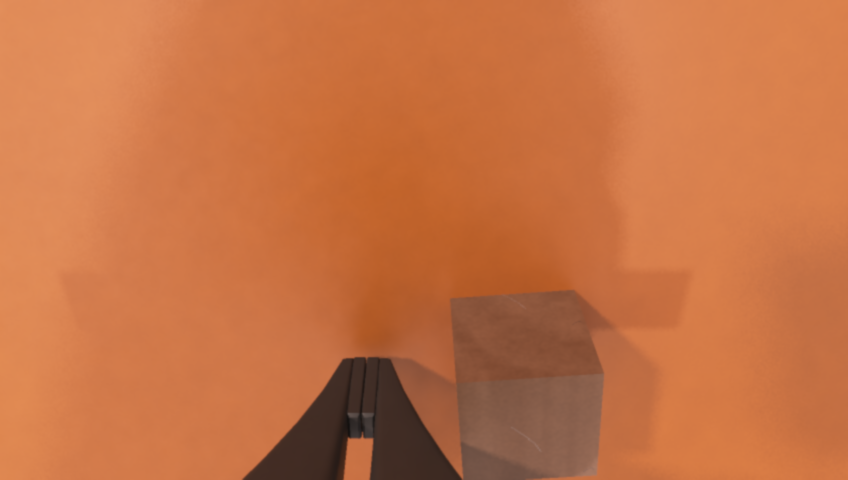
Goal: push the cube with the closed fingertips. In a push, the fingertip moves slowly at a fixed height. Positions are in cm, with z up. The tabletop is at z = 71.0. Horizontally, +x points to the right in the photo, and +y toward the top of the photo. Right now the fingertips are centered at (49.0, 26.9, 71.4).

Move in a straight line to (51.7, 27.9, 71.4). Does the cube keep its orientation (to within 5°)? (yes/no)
no

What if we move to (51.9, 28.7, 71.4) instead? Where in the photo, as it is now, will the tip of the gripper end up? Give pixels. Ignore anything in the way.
(519, 288)

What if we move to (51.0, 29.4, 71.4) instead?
(469, 259)
